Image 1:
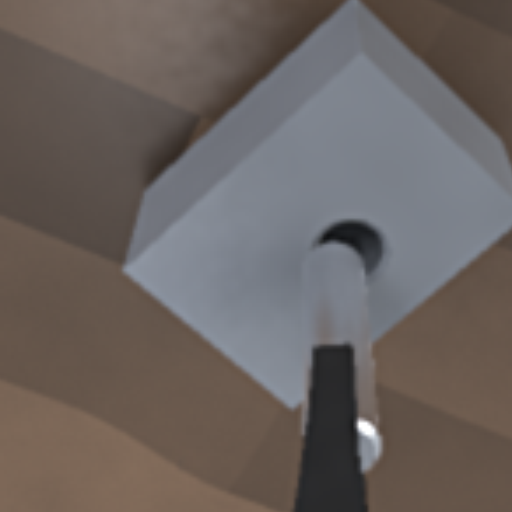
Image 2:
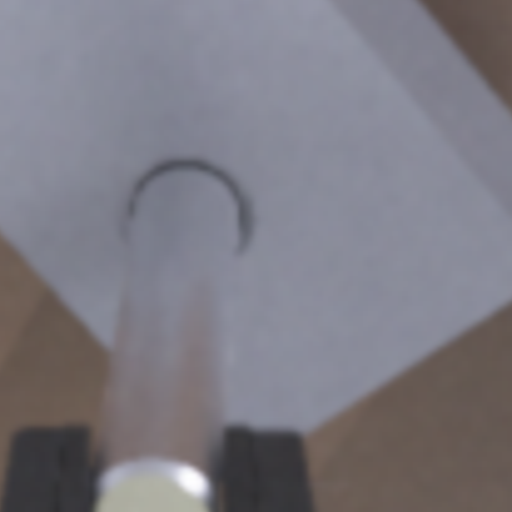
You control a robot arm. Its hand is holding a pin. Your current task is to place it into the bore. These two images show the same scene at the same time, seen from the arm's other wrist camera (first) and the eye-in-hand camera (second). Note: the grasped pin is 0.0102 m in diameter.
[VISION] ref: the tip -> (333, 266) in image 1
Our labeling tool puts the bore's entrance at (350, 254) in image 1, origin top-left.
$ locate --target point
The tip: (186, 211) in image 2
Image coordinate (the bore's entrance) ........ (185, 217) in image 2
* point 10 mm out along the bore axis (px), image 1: (352, 283)
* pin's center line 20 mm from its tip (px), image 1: (336, 332)
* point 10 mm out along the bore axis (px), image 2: (181, 269)
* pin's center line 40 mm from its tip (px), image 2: (159, 456)
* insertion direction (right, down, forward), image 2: [0.07, -0.36, 0.93]
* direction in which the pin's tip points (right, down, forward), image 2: [0.08, -0.36, 0.93]
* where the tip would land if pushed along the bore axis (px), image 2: (188, 189)
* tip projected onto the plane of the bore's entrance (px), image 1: (332, 254)
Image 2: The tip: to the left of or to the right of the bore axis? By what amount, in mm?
0.0 mm
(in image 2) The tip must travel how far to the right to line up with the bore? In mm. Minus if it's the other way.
0.0
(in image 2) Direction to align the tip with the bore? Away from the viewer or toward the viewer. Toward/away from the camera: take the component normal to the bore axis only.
away
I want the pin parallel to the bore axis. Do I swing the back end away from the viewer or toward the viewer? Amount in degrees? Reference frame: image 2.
0°
